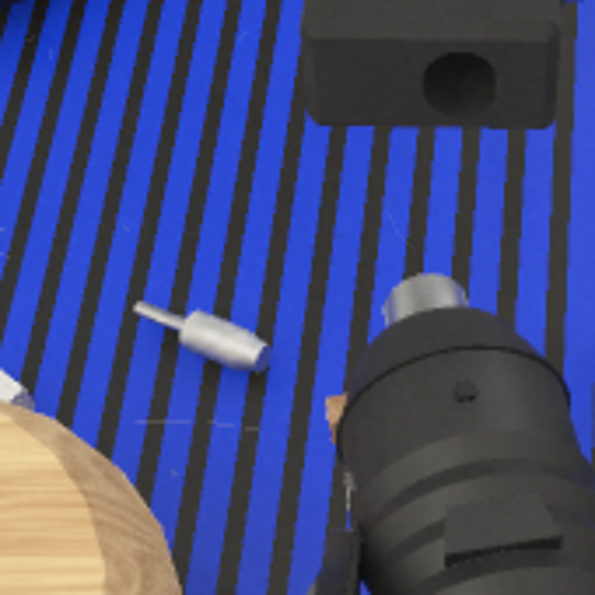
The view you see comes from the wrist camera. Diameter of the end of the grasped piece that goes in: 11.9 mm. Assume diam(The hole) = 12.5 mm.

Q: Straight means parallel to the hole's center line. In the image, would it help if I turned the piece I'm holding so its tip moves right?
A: Yes
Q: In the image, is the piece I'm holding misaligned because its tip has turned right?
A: No
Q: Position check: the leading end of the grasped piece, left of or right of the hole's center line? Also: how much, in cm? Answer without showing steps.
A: 0.33 cm left
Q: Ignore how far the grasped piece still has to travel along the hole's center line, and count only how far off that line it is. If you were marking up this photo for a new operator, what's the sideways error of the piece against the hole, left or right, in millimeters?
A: Left, 3.3 mm
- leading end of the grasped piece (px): (424, 302)
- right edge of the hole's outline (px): (499, 88)
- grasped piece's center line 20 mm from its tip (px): (450, 412)
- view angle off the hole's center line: 37.7°
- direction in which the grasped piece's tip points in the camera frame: [-0.17, -0.85, 0.50]
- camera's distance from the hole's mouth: 22.9 cm
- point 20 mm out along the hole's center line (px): (454, 171)
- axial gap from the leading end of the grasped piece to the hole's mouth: 4.68 cm
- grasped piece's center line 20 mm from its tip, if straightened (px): (416, 412)
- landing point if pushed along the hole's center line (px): (439, 86)
